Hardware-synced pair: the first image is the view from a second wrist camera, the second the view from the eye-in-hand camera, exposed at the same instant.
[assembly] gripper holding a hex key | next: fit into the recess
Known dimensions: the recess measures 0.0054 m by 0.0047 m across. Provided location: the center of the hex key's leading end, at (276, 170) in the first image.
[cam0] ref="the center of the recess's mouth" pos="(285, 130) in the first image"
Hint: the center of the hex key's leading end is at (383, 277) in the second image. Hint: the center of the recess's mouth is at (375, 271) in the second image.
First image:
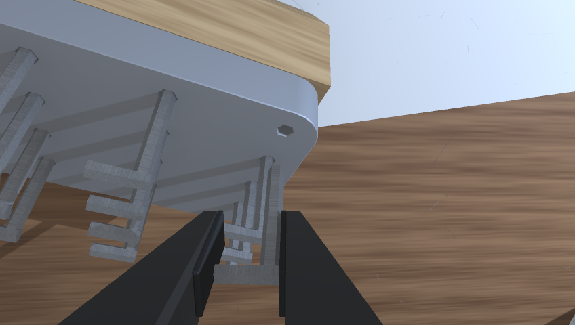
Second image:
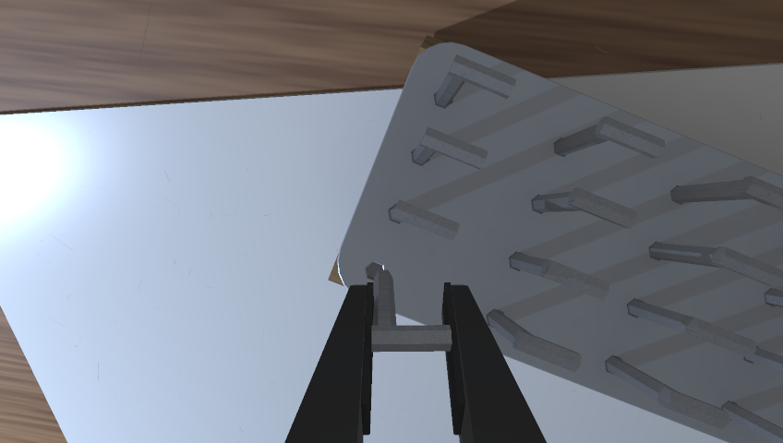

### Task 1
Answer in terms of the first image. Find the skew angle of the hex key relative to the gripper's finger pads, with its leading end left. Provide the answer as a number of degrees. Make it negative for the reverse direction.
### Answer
-1
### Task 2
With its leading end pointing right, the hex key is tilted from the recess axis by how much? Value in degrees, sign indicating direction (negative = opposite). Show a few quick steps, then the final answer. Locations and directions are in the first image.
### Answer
Leading end at (276, 170)
30 mm back along its center line: (270, 254)
If it were straight, that would be at (268, 267)
The difference has a component of 1.1 px right
At about 4.07 px/mm, that's 1.1 / 4.07 = 0.3 mm
Its tail end leans asin(0.3 / 30) = 1° that way, so its leading end points left
Final answer: -1
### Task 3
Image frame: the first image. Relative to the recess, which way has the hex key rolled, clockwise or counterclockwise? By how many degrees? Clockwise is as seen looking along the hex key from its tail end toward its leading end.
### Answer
counterclockwise, 22°
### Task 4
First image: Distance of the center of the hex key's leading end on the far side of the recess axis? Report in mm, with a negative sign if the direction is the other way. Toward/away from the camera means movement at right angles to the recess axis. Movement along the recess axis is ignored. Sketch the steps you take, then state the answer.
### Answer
Leading end at (276, 170), recess at (285, 130)
Gap along the axis ≈ 15.4 mm
Pushed straight in, it lands at (279, 130)
Its miss has a component of 0.2 px farther from the camera
Scale that way ≈ 2.02 px/mm
Offset = 0.2 / 2.02 = 0.1 mm
Final answer: +0.1
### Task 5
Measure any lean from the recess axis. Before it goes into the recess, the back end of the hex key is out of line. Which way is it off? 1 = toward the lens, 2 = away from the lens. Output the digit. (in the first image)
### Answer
1
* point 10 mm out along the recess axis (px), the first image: (283, 155)
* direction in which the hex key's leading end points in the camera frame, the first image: [0.02, -0.66, 0.75]
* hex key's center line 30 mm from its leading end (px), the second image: (384, 326)
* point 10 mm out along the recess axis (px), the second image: (375, 275)
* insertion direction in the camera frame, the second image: [-0.04, 0.00, 1.00]
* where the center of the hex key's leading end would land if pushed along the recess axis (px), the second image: (381, 271)
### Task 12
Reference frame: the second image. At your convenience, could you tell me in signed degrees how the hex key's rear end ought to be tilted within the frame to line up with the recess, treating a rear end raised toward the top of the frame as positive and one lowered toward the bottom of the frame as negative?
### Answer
+12°
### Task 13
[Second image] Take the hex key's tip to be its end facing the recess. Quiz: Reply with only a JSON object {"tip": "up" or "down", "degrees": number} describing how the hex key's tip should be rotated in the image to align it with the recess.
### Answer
{"tip": "down", "degrees": 12}
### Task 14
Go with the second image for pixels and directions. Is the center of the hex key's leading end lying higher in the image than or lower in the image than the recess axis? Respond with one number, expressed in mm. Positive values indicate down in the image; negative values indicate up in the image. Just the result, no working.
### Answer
0.0
